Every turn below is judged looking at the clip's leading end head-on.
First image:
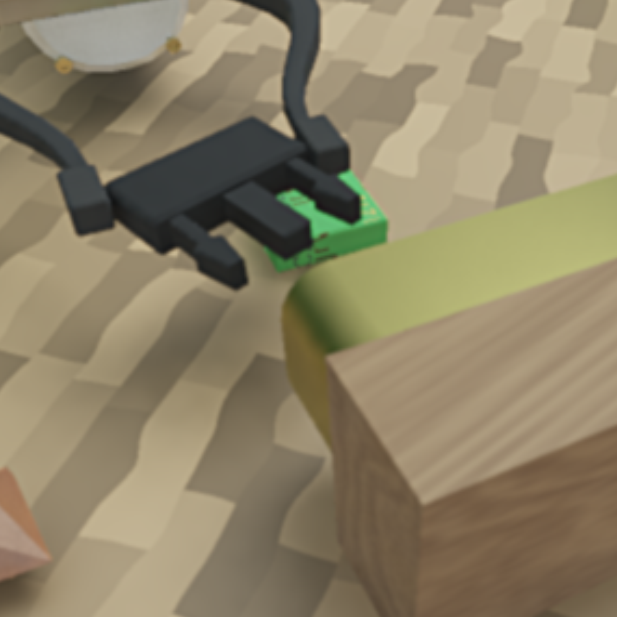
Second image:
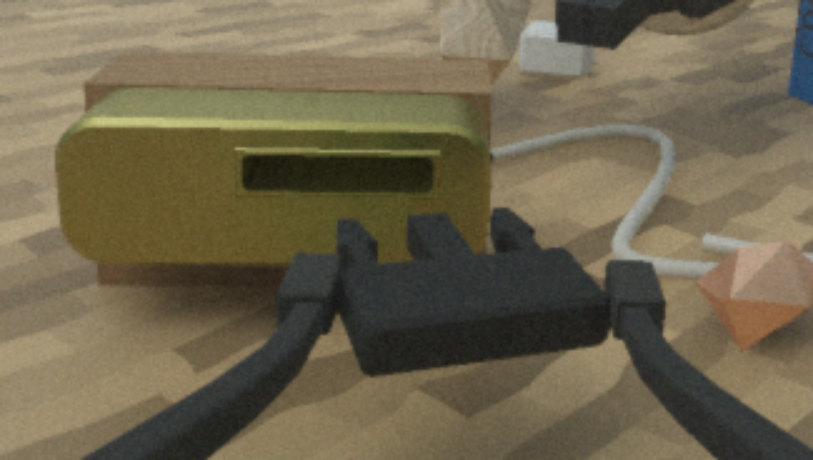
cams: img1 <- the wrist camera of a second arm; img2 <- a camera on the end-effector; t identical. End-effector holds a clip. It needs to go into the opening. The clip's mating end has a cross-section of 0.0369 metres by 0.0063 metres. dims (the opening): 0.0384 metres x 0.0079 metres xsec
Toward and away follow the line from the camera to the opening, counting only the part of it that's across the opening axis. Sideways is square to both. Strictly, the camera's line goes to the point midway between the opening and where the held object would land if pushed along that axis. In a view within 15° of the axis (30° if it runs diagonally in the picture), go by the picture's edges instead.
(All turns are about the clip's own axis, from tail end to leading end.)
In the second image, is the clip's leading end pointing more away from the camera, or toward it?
Away

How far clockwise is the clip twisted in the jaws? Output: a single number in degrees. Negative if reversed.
-2
